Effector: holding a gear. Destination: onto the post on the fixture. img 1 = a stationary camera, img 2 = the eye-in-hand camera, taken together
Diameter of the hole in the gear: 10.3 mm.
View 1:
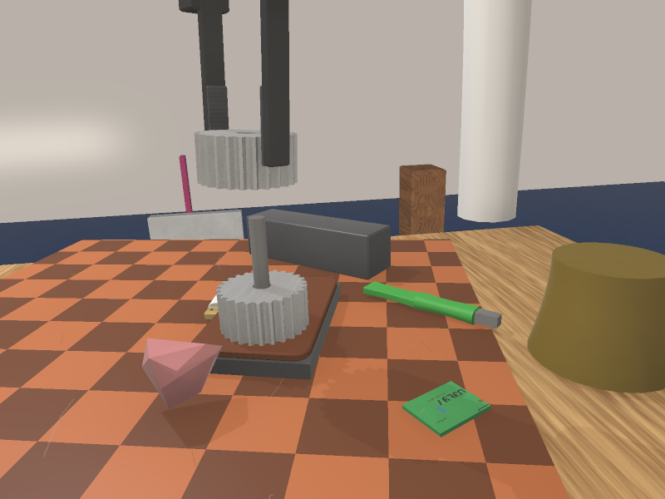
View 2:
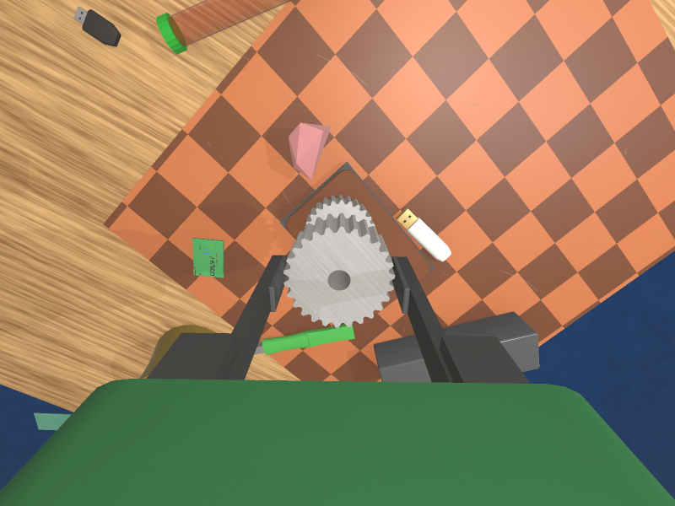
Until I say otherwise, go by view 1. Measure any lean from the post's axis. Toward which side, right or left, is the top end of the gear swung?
right

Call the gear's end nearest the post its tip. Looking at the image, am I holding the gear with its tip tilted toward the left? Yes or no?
Yes

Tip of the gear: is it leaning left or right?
Left.

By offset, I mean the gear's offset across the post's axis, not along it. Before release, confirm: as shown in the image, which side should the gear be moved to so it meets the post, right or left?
Right

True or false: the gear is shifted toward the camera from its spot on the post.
True
